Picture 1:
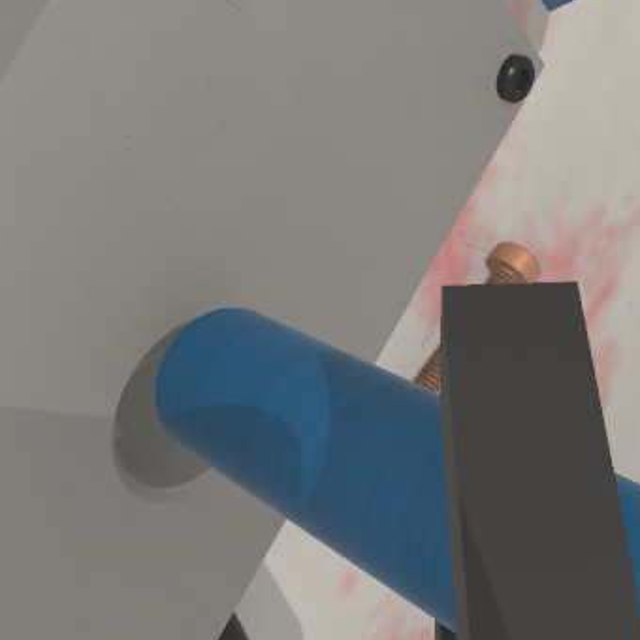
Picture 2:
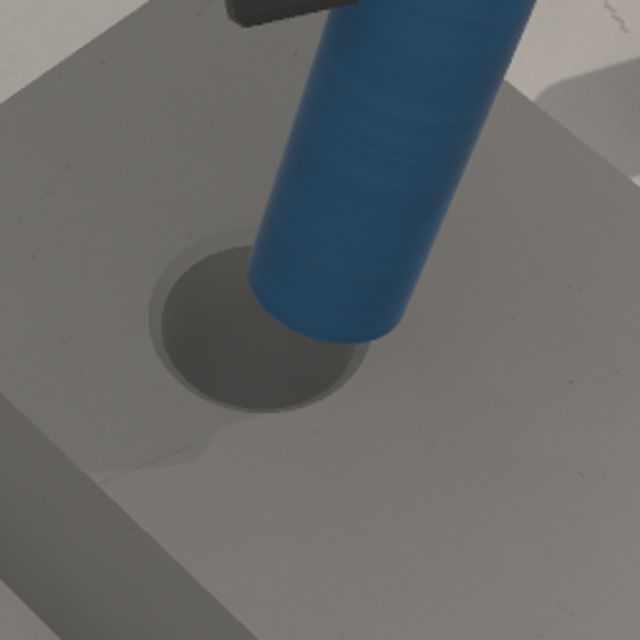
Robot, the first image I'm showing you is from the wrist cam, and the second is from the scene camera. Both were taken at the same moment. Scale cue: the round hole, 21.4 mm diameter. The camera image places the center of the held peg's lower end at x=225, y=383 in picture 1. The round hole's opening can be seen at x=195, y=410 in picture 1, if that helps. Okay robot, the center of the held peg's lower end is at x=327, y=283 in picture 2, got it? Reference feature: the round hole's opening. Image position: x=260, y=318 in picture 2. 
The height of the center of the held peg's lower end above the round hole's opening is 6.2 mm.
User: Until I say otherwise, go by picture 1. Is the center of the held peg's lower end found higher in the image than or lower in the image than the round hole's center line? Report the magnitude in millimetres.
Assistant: higher, 4.4 mm

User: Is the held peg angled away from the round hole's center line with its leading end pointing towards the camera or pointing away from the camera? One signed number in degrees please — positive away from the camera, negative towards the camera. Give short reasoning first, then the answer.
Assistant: If it were straight, the held peg would be seen about 49° from end-on
It's seen about 34° from end-on
Its tail end leans 49 - 34 = 15° towards the camera, so its leading end points away from the camera
So: 15

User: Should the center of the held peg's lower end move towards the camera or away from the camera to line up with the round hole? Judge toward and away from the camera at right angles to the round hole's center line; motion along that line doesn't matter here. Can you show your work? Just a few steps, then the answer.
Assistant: Picture 1: leading end at x=225, y=383, round hole at x=195, y=410
Picture 2: leading end at x=327, y=283, round hole at x=260, y=318
Let g be the gap along the axis, d the offset away from picture 1's camera, and s the offset downward in picture 1
s ≈ -4.4 mm
In picture 1 it looks 1.3 mm out along the axis: 0.75 g + 0.66 d + 0.01 s = 1.3
In picture 2 it looks 4.2 mm out along the axis: 0.58 g - 0.61 d + 0.54 s = 4.2
Solving: g = 6.1 mm, d = -4.9 mm
So: away
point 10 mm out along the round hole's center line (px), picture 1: x=253, y=444
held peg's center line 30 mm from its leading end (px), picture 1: x=384, y=471
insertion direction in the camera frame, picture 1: [-0.73, -0.39, 0.56]
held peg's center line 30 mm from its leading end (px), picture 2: x=415, y=48
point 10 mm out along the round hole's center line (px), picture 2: x=266, y=261
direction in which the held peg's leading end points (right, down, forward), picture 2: [-0.20, 0.56, 0.80]
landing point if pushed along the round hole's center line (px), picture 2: x=321, y=318
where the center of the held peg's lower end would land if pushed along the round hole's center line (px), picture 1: x=189, y=363

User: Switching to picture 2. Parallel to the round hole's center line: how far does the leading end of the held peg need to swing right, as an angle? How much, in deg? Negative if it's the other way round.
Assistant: 9

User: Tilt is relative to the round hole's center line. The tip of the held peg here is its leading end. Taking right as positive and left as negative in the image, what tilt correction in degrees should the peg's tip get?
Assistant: 9°
